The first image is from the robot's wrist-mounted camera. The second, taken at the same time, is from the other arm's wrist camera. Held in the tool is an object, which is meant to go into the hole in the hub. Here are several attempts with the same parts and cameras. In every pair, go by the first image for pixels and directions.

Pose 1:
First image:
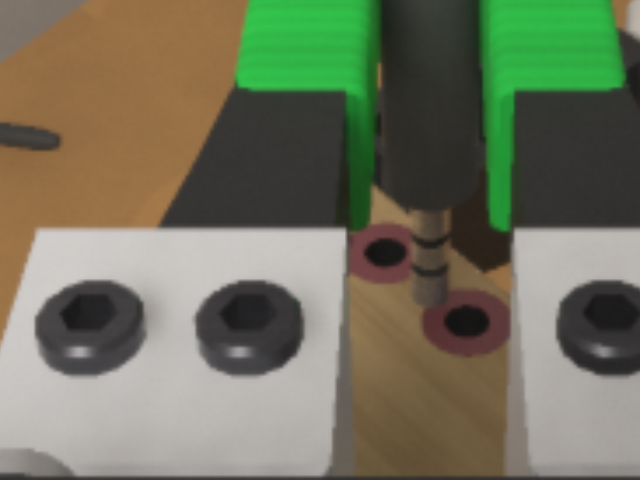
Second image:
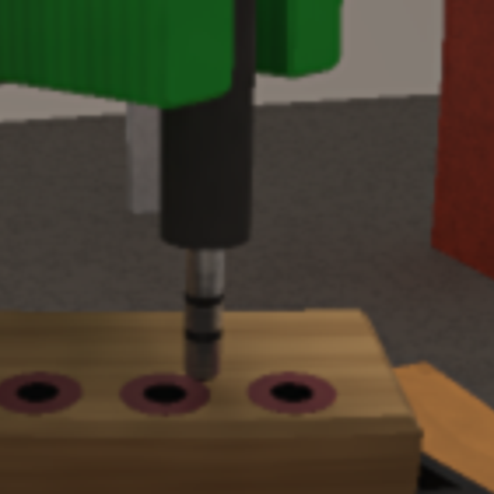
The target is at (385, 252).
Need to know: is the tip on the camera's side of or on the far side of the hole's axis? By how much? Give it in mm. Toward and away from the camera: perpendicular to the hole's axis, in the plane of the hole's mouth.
7 mm to the camera's side
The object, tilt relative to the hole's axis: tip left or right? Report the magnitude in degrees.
0 degrees
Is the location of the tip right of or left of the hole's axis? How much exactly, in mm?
4 mm right
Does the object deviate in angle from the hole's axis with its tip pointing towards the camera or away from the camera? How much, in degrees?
0 degrees
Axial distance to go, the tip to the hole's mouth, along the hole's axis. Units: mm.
1 mm

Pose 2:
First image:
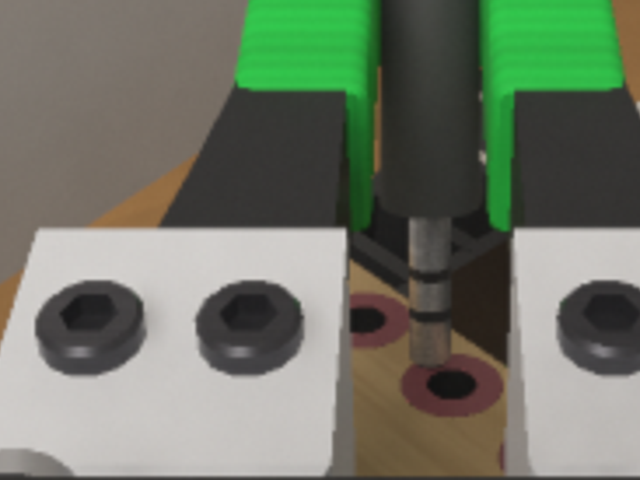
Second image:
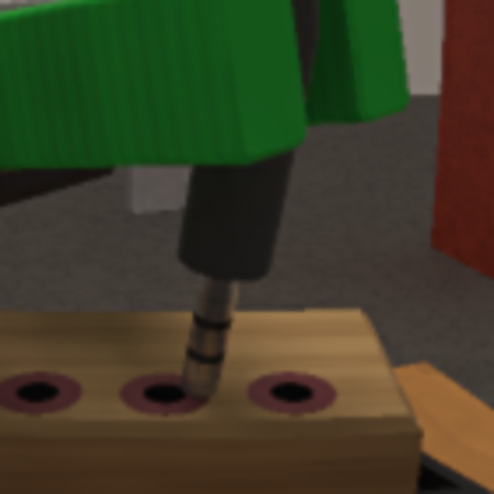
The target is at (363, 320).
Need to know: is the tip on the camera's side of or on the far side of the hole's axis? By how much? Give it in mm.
7 mm to the camera's side
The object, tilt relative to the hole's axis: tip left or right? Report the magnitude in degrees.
0 degrees
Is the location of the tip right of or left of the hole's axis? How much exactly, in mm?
6 mm right
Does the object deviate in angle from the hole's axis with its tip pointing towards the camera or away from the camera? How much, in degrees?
11 degrees towards
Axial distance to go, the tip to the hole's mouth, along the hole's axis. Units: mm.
0 mm

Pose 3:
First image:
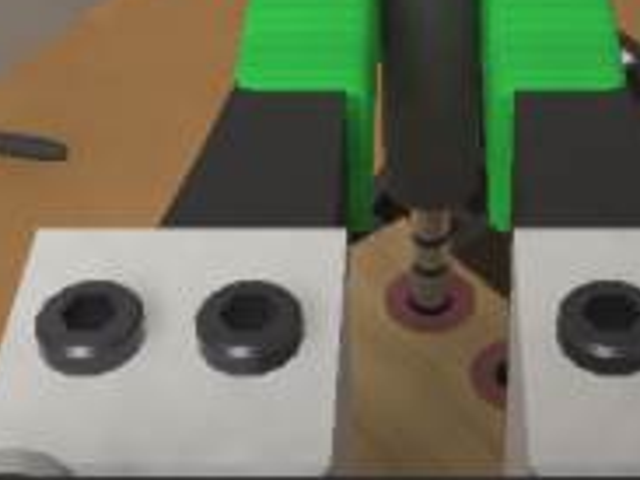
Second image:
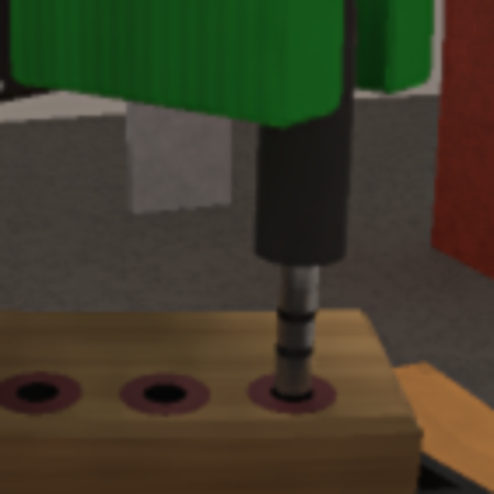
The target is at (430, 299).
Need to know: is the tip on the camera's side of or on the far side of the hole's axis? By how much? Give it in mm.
0 mm
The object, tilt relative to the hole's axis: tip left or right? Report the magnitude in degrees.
0 degrees
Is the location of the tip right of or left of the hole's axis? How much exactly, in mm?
0 mm
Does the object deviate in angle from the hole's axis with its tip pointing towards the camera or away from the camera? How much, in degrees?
0 degrees
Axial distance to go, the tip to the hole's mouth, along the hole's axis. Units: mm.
0 mm

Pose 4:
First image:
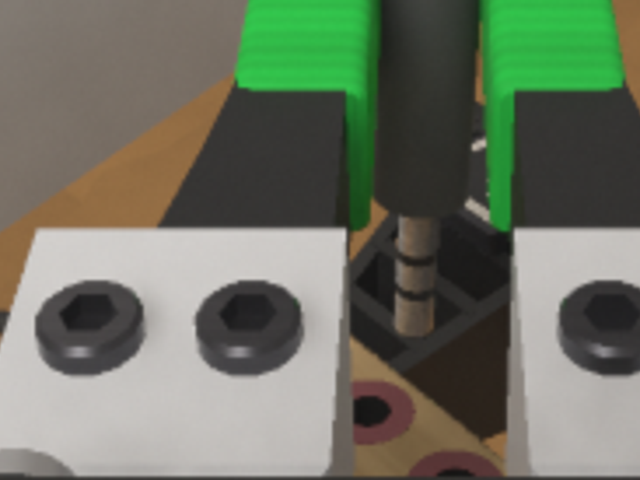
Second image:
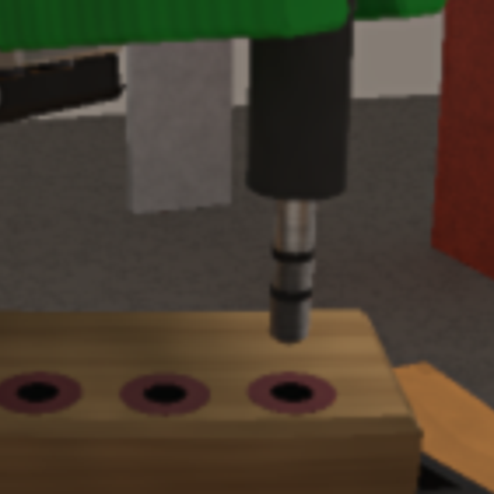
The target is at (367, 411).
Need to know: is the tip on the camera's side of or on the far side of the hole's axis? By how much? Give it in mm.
2 mm to the far side
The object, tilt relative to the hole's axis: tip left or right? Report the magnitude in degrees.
2 degrees left
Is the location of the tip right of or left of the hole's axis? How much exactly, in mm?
4 mm right
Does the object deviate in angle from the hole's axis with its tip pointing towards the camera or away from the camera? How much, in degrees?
2 degrees towards
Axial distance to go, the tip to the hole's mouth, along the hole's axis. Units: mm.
8 mm

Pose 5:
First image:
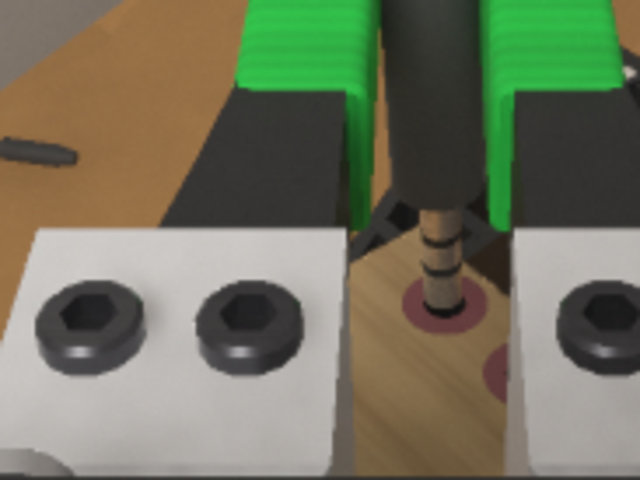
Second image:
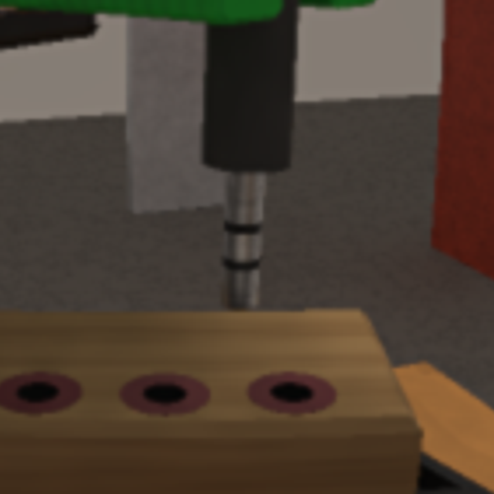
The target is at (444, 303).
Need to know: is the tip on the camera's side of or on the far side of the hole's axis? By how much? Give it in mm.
7 mm to the camera's side
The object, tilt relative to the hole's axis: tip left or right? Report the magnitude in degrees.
2 degrees right
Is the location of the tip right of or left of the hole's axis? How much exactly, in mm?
0 mm
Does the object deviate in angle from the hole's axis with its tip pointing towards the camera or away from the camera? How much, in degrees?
0 degrees
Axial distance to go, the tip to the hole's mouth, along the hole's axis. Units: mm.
7 mm

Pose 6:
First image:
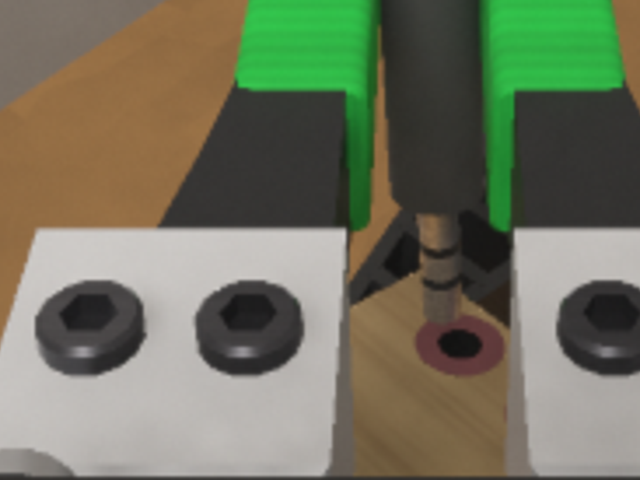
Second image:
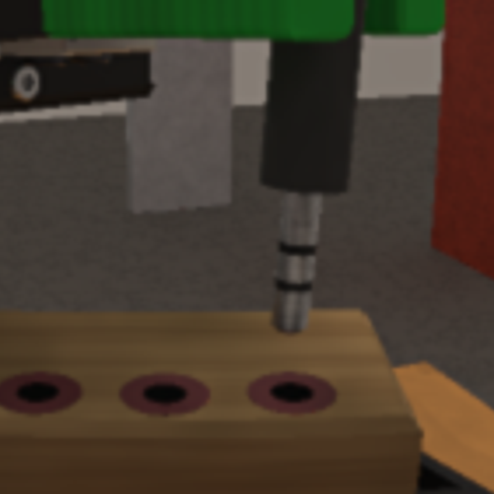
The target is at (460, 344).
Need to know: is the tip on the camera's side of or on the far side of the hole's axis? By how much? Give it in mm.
2 mm to the camera's side
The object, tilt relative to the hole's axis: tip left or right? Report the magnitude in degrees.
6 degrees right
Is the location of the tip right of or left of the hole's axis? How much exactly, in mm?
2 mm left
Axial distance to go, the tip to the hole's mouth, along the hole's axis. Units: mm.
5 mm
